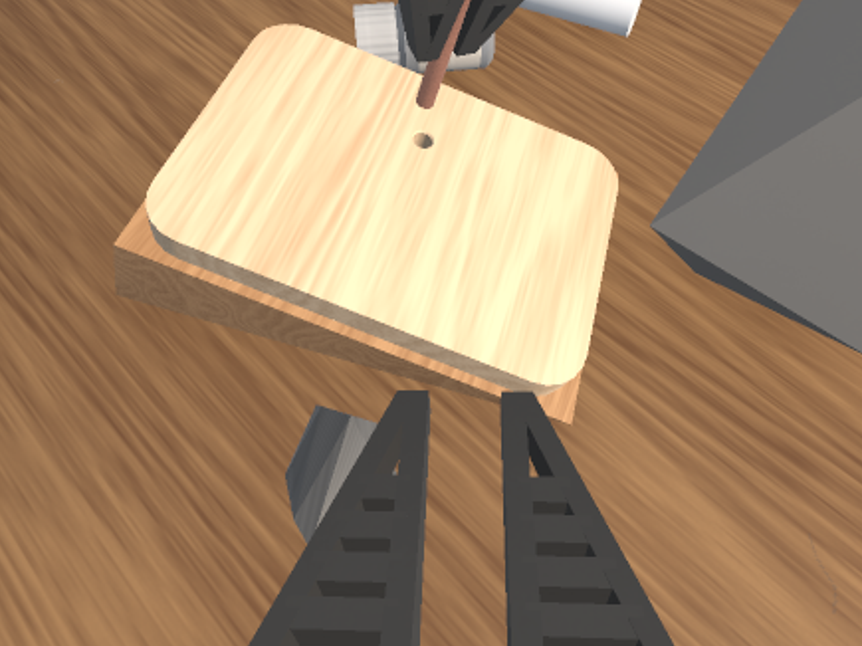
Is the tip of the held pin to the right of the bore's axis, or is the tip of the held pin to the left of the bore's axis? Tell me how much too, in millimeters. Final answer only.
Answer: Left, 2.6 mm
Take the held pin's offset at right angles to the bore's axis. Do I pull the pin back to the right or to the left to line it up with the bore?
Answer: right
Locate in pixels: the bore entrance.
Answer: (423,139)
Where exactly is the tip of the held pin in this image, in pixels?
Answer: (424,101)
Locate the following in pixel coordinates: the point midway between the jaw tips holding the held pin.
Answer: (442,48)
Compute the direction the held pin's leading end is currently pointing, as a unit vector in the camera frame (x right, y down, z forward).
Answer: [-0.24, 0.50, 0.83]
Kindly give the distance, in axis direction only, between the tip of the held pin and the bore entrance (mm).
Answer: 11.2 mm
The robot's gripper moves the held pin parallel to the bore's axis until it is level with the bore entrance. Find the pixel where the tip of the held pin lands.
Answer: (414,131)
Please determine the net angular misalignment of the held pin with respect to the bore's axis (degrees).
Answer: 1°
